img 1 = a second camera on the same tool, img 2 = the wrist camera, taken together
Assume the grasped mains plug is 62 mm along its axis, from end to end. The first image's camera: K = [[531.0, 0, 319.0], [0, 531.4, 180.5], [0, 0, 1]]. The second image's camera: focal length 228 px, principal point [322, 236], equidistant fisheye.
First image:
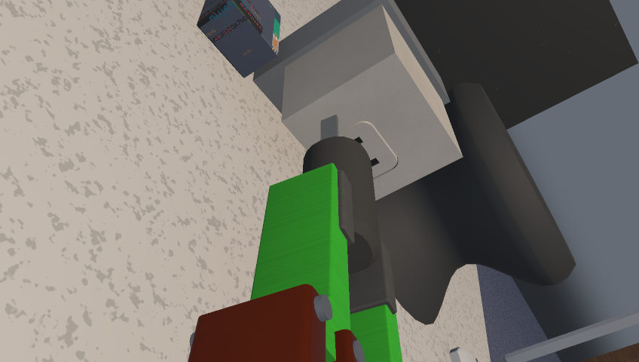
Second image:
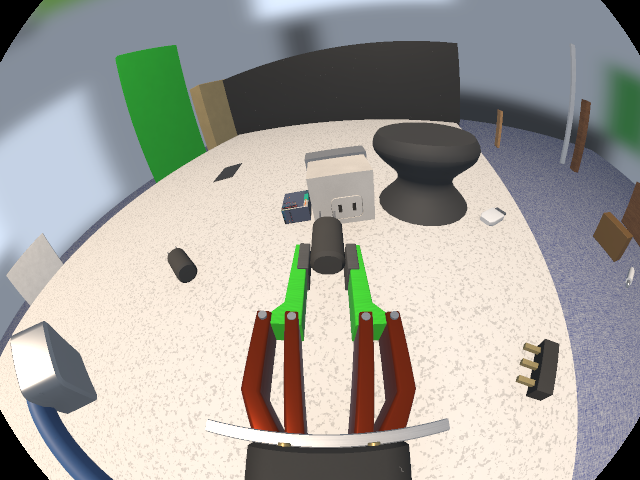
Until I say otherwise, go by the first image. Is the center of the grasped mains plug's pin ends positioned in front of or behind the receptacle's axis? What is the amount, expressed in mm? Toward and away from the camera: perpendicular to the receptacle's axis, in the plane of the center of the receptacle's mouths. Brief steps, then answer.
The first image: tip at [336, 131], receptacle at [361, 154]
The second image: tip at [327, 213], receptacle at [347, 207]
Let g be the gap along the axis, d the offset away from the first image's camera, and s the offset to the right in the first image
s ≈ -8.6 mm
In the first image it looks -9.8 mm out along the axis: 0.61 g + 0.79 d + 0.03 s = -9.8
In the second image it looks -18.4 mm across the axis (right is positive): 0.84 d + 0.54 s = -18.4
Solving: g = 5.6 mm, d = -16.4 mm
Final answer: In front, 16.4 mm
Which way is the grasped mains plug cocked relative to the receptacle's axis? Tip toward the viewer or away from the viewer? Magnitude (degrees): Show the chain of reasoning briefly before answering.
If it were straight, the grasped mains plug would be seen about 35° from end-on
It's seen about 34° from end-on
Its back end leans 35 - 34 = 1° toward the viewer, so its tip points away from the viewer
Final answer: Away, 1°
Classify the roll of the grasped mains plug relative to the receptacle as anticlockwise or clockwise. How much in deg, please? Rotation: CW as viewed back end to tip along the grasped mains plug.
Clockwise, 9°
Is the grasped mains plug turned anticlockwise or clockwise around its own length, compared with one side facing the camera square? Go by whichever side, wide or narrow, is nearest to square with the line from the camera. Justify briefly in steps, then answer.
Across its tip, its midline runs from [328, 134] to [344, 128]
Square to the camera, that would run from [328, 131] to [344, 131]
So it's rolled about 23° anticlockwise
Final answer: Anticlockwise
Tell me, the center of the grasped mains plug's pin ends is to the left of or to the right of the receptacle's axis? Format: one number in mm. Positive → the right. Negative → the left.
-8.6
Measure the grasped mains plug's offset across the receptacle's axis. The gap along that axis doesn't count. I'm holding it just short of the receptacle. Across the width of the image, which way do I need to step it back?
To the right.
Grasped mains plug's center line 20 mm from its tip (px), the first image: [337, 163]
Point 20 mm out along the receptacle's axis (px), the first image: [365, 186]
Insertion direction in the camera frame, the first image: [-0.02, -0.64, 0.77]
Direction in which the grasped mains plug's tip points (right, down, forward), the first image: [0.01, -0.63, 0.78]
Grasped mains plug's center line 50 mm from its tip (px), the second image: [327, 253]
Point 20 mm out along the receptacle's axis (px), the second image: [350, 220]
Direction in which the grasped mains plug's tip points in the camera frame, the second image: [0.01, -0.63, 0.78]
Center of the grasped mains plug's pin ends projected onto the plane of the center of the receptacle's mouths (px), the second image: [326, 210]
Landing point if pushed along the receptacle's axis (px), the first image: [335, 123]
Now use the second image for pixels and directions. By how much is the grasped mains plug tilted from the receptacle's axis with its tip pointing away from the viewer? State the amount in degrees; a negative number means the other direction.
-1
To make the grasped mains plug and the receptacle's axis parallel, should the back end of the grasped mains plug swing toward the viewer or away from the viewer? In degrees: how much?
Toward, 1°
